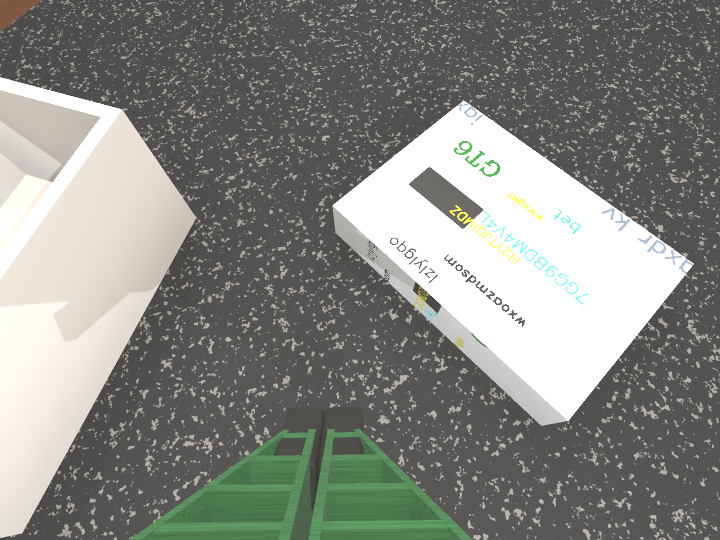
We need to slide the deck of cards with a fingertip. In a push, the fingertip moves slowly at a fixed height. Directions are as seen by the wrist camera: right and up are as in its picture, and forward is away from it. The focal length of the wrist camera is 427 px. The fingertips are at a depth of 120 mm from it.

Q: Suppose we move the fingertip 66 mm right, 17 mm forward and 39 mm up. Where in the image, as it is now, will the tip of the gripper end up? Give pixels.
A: [536, 287]

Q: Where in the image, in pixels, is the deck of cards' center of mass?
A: [498, 246]

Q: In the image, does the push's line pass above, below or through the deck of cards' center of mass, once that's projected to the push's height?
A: Below it

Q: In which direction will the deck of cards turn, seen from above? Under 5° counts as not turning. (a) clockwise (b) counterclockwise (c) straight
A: b
